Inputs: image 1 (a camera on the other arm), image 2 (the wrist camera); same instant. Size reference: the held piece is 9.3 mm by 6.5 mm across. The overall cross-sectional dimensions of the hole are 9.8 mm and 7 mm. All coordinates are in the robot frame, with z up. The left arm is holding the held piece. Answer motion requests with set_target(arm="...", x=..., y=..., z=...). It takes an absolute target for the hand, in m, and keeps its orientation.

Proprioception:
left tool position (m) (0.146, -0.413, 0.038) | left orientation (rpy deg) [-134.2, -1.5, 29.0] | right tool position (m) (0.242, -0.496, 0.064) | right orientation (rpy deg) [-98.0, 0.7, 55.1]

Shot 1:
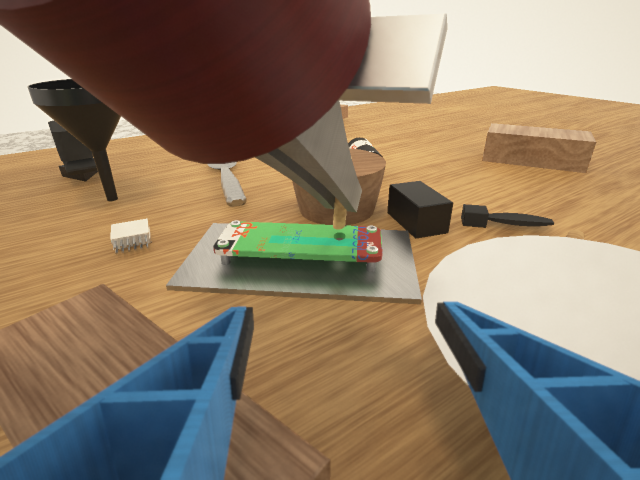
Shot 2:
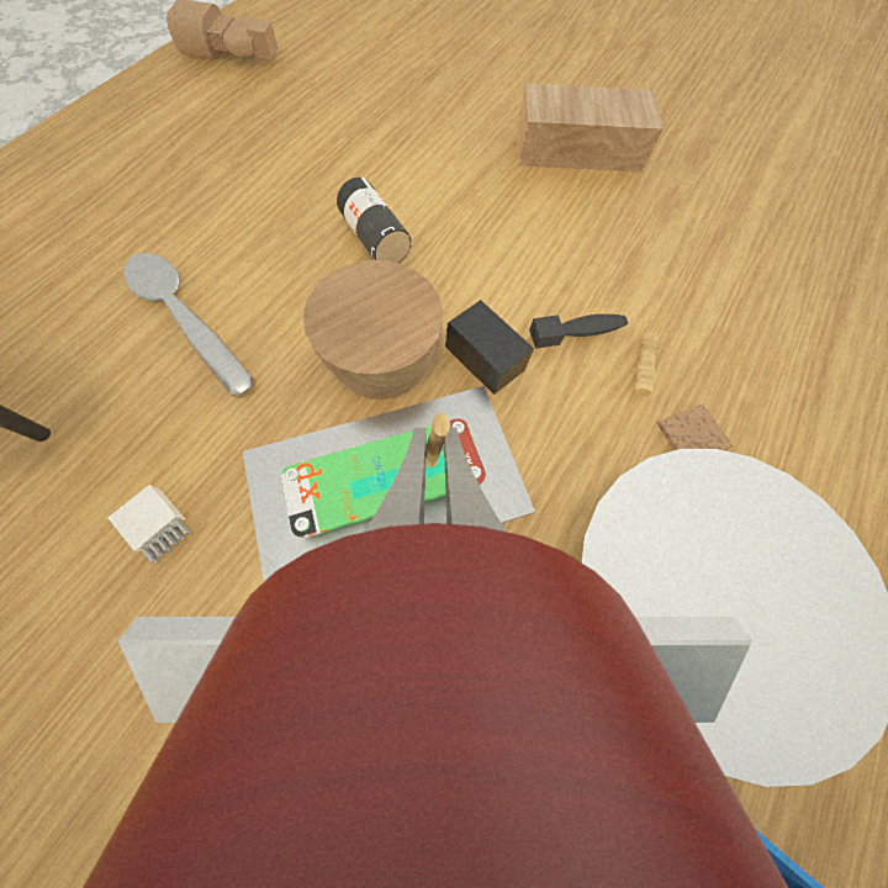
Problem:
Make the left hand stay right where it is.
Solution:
set_target(arm="left", x=0.146, y=-0.413, z=0.038)
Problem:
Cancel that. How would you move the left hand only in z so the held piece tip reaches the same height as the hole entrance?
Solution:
set_target(arm="left", x=0.146, y=-0.413, z=0.029)
